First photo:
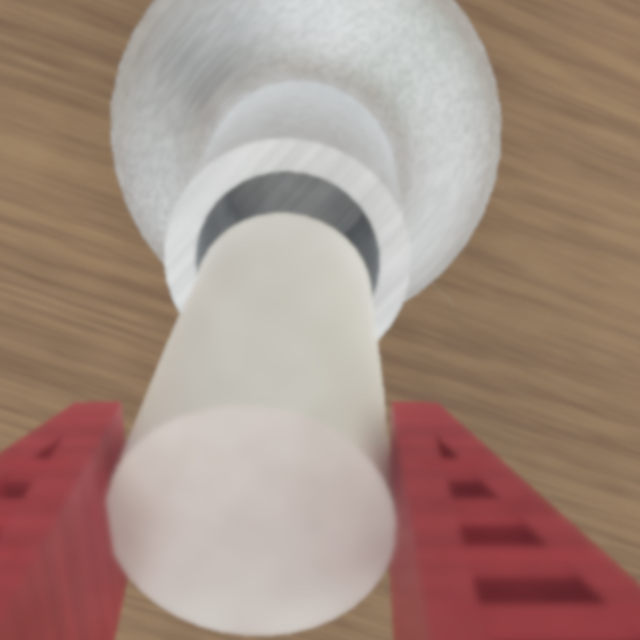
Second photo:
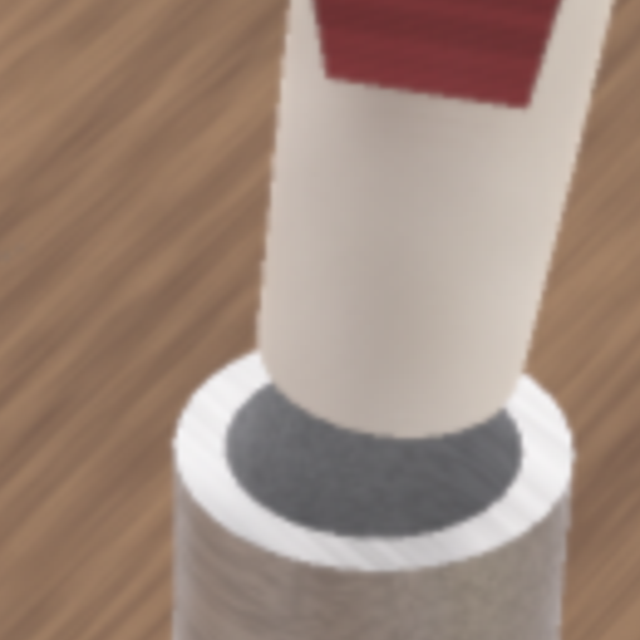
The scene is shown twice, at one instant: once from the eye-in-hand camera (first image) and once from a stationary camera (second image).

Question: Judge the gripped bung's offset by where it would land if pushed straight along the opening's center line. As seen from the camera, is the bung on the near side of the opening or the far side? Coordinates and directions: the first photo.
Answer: far
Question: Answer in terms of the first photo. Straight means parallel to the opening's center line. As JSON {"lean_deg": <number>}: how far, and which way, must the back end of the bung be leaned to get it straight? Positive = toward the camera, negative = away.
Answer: {"lean_deg": 6}
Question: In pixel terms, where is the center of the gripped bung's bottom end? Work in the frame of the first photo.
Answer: [283, 296]
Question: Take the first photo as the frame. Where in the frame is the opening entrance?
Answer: [287, 263]
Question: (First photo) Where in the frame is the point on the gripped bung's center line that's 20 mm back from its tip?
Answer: [269, 396]
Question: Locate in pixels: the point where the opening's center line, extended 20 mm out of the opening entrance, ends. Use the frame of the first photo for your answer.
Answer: [277, 331]
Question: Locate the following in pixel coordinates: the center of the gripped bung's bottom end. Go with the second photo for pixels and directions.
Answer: [389, 353]
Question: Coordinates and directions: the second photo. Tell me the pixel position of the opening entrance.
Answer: [373, 446]
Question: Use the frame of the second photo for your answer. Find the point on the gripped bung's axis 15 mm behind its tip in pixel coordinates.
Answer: [420, 173]
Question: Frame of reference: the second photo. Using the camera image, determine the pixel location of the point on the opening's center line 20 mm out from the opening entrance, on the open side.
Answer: [384, 205]
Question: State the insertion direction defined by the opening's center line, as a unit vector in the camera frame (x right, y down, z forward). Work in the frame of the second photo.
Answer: [0.06, 0.75, 0.66]
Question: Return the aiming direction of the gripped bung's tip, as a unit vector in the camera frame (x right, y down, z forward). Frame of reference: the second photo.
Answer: [-0.03, 0.73, 0.69]
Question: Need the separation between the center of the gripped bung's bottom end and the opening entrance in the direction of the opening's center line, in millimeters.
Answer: 8 mm
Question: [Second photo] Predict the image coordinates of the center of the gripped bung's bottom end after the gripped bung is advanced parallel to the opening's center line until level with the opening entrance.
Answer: [385, 448]
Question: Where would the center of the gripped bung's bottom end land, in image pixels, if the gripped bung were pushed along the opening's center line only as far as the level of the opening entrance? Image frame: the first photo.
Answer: [287, 270]
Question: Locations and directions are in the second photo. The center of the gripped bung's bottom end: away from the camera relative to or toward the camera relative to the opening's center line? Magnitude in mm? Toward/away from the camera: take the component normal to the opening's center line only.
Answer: 0 mm
